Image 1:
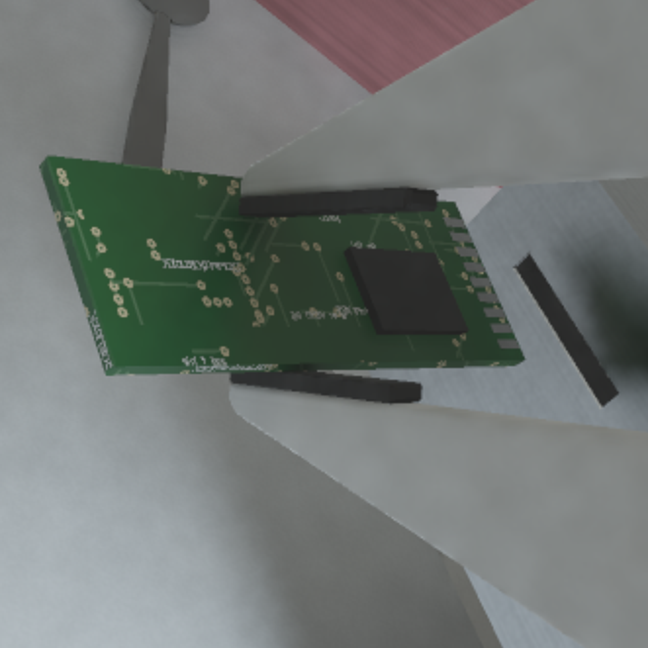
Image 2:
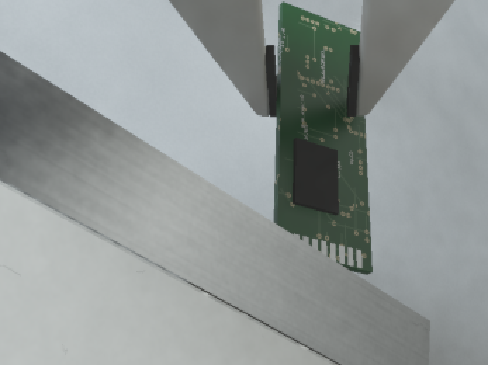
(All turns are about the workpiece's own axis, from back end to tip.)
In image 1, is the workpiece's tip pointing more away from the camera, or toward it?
away
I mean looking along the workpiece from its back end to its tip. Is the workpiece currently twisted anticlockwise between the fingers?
yes
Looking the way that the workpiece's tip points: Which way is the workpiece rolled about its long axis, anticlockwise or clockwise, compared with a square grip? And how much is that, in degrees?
anticlockwise, 32°
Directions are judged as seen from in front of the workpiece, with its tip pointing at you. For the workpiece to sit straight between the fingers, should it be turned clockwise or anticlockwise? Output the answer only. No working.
anticlockwise
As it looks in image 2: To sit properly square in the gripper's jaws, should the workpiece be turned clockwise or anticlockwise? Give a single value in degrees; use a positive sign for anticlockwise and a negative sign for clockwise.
32
